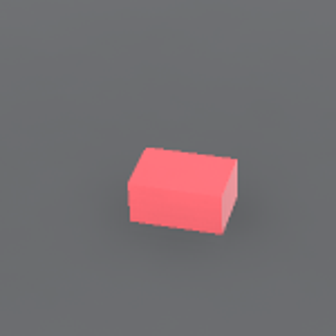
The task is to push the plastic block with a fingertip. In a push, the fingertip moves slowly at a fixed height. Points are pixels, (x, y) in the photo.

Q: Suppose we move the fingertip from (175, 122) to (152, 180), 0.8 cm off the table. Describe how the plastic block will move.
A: It slides, and turns counterclockwise by about 25° (seen from above).
